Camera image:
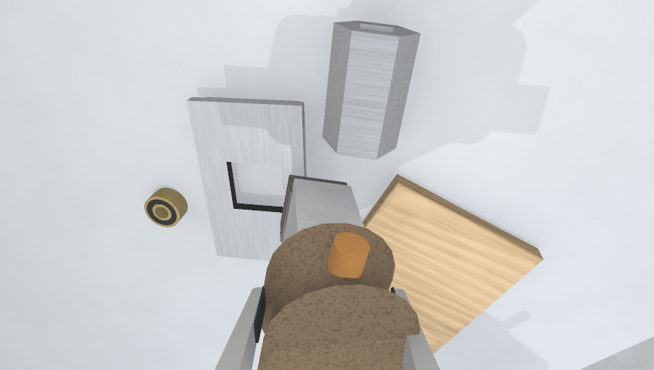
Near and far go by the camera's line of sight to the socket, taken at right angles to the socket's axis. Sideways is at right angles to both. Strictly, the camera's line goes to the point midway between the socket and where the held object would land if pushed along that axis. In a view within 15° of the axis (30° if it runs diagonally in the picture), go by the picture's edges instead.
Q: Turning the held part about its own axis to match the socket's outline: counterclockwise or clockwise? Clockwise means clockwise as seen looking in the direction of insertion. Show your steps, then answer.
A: Across its tip, its midline runs from (285,198) to (338,204)
Matched to the socket, that would run from (285,203) to (339,200)
So it's rolled about 12° clockwise
Answer: Counterclockwise
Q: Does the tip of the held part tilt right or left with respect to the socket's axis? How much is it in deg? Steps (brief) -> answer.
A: Tip at (312,201)
50 mm back along its center line: (323,279)
If it were straight, that would be at (286,280)
The difference has a component of 32.7 px right
At about 2.91 px/mm, that's 32.7 / 2.91 = 11.2 mm
Its back end leans asin(11.2 / 50) = 13° that way, so its tip points left
Answer: 13° left
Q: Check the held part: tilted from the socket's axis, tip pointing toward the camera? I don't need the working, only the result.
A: No
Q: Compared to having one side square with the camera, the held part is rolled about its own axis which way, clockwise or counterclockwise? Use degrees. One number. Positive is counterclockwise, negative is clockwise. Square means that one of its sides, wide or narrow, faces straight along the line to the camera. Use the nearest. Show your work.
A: Across its tip, its midline runs from (285,198) to (338,204)
Square to the camera, that would run from (285,205) to (338,197)
So it's rolled about 18° clockwise
Answer: -18
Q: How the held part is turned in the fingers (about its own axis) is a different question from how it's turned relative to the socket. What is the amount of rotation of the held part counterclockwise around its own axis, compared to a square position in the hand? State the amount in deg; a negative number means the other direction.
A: -12
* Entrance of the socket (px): (256,187)
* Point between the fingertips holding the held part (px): (328,294)
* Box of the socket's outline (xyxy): [226, 161, 284, 212]
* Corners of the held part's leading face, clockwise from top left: (290,174), (344,182), (332,226), (281,220)
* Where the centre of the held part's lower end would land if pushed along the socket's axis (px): (314,196)
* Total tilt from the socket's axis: 14°
